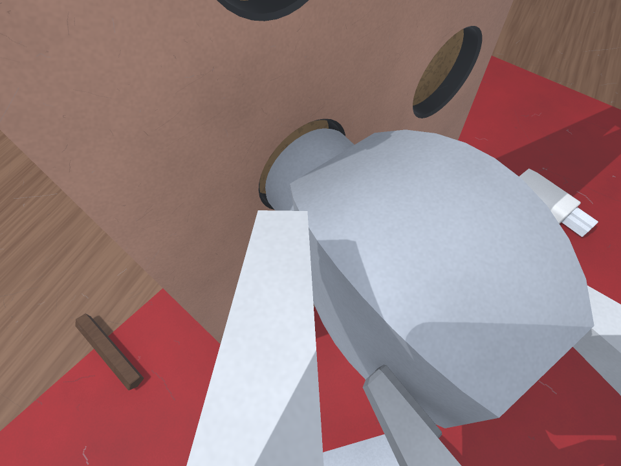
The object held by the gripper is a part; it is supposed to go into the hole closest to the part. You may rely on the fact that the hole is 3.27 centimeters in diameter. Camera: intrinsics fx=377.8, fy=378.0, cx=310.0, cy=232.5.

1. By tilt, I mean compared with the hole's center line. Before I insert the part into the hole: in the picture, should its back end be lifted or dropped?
Lifted

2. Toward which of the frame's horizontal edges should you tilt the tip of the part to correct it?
Toward the bottom edge
